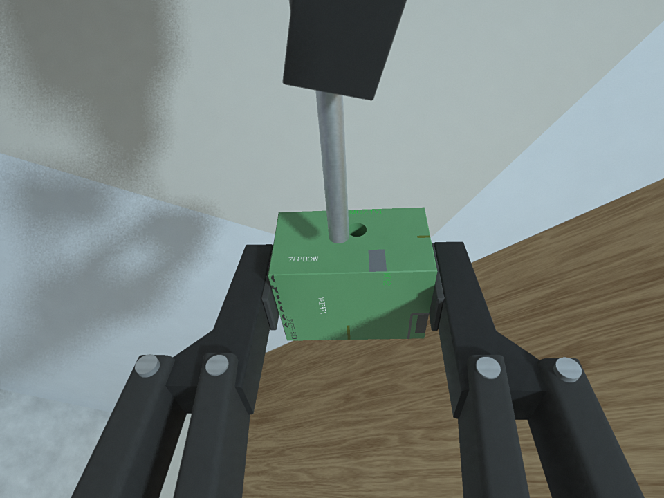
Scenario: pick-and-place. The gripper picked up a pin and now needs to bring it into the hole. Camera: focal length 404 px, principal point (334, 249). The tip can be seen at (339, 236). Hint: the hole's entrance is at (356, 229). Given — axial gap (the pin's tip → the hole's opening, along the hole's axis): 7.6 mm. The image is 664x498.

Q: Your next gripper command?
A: Tilt the pin's tail end 5° towards the camera, pivoting on its tip. Shift the pin 0.004 m right and 0.010 m away from the camera. Then slide it straight in.
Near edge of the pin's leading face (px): (339, 243)
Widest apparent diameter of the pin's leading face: 20 px
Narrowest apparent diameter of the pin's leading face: 13 px
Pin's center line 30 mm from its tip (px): (330, 111)
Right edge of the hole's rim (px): (366, 229)
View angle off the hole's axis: 45°
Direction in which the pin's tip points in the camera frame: [0.06, 0.74, 0.67]
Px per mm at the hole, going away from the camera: 2.7
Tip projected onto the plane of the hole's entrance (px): (340, 258)
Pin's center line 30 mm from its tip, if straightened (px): (329, 118)
